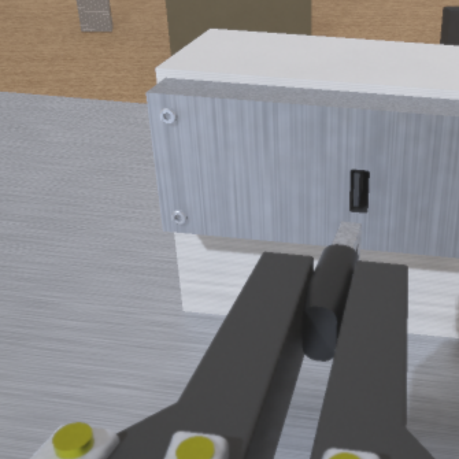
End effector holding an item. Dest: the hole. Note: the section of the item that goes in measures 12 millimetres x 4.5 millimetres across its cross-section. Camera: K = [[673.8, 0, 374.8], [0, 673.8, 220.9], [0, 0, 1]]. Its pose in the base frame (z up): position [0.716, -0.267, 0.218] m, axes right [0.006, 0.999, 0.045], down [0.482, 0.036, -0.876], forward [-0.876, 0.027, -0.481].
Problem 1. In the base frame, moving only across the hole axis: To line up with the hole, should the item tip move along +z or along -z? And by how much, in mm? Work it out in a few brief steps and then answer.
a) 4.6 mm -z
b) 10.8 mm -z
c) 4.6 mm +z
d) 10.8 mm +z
Move right ≈ -1.4 mm, along [0.10, 0.97, -0.20]
Move to the far side ≈ 5.0 mm, along [-0.02, -0.20, -0.98]
z: -1.4 × -0.2 + 5.0 × -0.98 = -4.6 mm
Final answer: a
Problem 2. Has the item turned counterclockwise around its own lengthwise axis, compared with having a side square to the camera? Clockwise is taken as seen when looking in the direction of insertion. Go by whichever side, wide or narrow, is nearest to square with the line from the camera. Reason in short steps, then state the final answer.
Across its tip, its midline runs from (340, 245) to (360, 248)
Square to the camera, that would run from (340, 243) to (360, 250)
So it's rolled about 15° counterclockwise
Final answer: Yes
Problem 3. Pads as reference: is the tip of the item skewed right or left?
Right
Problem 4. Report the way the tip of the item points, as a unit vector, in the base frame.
[-0.99, 0.14, -0.04]
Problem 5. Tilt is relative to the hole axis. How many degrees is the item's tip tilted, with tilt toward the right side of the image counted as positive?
2°
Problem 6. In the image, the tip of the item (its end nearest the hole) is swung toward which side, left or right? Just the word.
right
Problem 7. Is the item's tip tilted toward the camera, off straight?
No.
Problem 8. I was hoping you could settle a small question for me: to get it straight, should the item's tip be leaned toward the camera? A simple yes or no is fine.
Yes
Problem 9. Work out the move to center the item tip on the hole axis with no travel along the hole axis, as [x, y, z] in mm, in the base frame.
[-0.3, -2.3, -4.6]
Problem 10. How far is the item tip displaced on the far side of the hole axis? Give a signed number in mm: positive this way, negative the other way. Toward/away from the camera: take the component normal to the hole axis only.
-5.0
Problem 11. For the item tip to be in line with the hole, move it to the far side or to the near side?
Far side
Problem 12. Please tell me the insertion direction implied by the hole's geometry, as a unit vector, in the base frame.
[-0.99, 0.11, 0.00]
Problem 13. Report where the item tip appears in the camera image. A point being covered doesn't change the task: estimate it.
(350, 246)
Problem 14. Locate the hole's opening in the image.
(359, 191)
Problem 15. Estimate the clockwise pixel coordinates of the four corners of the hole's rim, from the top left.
(350, 169), (369, 170), (368, 213), (349, 211)
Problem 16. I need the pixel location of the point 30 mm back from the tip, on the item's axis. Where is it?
(321, 328)
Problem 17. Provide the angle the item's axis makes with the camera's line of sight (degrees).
30 deg
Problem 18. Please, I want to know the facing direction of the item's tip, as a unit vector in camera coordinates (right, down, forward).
[0.14, -0.44, 0.89]
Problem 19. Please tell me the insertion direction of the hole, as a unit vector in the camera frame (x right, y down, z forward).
[0.10, -0.47, 0.87]
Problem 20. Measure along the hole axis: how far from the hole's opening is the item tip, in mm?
36.2 mm
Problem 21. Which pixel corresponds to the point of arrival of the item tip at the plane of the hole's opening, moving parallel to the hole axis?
(368, 176)
